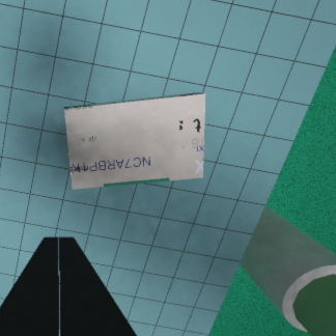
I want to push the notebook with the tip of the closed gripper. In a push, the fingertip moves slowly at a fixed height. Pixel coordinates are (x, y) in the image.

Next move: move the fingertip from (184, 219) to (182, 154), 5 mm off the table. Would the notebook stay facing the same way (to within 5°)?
No
